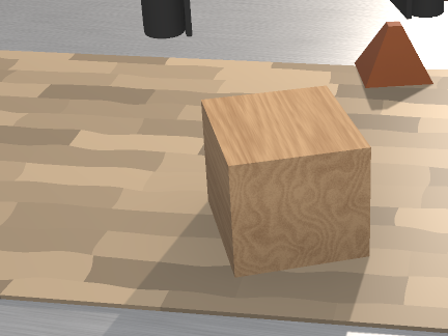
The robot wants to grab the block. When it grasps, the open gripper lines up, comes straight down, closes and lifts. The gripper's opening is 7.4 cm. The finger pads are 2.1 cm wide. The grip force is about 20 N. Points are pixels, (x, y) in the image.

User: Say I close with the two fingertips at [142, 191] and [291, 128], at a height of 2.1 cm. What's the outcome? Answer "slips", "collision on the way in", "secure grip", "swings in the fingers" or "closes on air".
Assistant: slips
